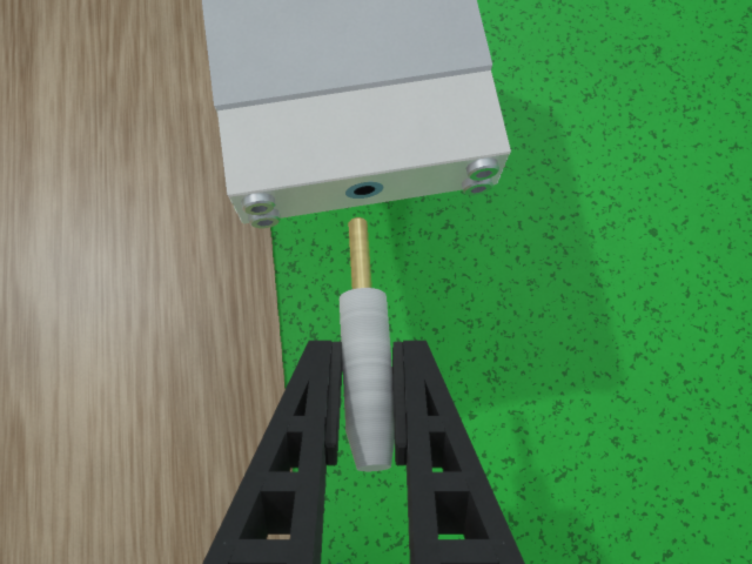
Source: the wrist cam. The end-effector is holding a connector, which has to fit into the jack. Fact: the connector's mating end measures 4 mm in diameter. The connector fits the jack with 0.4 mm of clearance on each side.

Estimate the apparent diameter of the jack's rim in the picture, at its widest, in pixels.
22
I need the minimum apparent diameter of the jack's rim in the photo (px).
9
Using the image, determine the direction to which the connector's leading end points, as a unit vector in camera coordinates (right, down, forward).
[-0.07, -0.90, 0.43]
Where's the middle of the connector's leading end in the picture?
(357, 220)
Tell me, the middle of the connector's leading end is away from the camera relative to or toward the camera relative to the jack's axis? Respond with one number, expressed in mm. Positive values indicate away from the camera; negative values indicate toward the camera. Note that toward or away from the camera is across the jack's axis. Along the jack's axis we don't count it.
1
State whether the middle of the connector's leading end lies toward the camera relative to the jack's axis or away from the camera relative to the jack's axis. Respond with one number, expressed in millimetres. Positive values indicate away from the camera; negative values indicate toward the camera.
1
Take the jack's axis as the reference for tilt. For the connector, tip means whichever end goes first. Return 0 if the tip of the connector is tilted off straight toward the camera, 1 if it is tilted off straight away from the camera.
1
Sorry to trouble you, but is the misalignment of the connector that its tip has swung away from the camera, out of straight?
Yes
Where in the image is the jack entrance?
(364, 190)
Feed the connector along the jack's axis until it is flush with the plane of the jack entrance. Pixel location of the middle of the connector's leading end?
(353, 193)
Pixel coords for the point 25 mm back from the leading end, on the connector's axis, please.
(364, 330)
